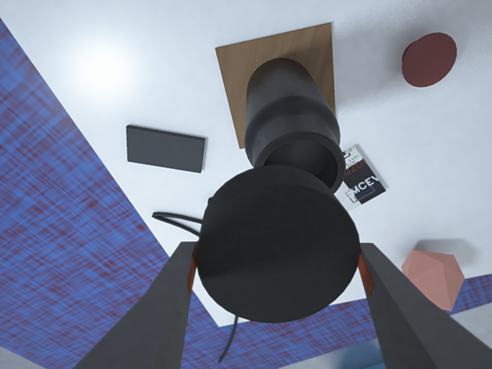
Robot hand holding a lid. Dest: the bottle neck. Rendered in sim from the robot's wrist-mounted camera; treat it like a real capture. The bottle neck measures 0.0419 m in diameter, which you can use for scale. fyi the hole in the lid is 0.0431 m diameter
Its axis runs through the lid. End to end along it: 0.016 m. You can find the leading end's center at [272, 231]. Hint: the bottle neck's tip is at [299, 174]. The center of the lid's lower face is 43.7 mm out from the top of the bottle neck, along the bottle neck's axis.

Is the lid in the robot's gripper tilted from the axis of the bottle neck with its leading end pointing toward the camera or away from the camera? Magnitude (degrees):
11° away

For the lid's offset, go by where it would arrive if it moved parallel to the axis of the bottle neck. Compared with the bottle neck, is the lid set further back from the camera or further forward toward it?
Further forward

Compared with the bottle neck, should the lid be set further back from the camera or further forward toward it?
Further back

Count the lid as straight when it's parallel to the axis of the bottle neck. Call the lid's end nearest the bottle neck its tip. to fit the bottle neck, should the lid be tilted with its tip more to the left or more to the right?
right

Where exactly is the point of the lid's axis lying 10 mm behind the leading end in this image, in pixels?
[276, 248]

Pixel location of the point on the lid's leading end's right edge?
[341, 217]

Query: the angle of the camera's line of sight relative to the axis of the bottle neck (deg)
33

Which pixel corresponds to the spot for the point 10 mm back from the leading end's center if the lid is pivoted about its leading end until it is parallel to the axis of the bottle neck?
[273, 254]

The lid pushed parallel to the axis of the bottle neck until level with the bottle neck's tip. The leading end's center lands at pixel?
[266, 164]

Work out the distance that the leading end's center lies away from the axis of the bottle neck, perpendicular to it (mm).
15.9
